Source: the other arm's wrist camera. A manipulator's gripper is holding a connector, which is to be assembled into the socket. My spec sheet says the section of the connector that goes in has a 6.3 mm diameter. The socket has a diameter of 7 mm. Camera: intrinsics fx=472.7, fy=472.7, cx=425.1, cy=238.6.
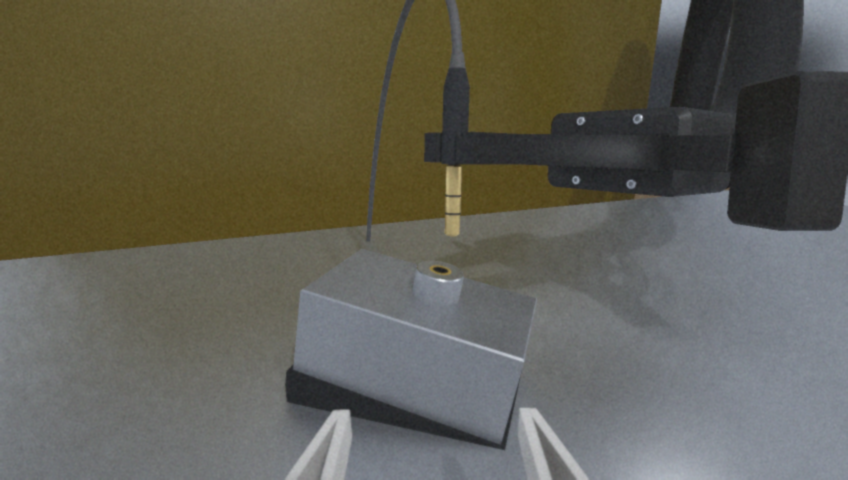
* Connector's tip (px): (452, 235)
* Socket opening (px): (440, 270)
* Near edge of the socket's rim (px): (439, 273)
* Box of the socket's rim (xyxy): [432, 266, 448, 273]
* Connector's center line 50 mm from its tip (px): (455, 114)
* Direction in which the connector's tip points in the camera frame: [-0.02, 0.98, 0.19]
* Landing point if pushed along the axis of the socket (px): (445, 269)
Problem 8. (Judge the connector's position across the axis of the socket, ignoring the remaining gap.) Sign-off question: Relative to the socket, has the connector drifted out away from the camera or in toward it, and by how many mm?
Out away from the camera, 2 mm
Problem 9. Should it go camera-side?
Yes.
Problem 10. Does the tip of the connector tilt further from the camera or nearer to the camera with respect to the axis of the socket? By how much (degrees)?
Nearer, 8°
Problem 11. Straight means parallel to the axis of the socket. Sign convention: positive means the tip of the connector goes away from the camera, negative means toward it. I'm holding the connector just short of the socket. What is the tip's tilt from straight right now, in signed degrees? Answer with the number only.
-8
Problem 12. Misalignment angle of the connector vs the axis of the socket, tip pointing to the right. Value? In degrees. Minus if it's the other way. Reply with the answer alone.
9
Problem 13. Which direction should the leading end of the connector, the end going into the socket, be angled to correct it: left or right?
left
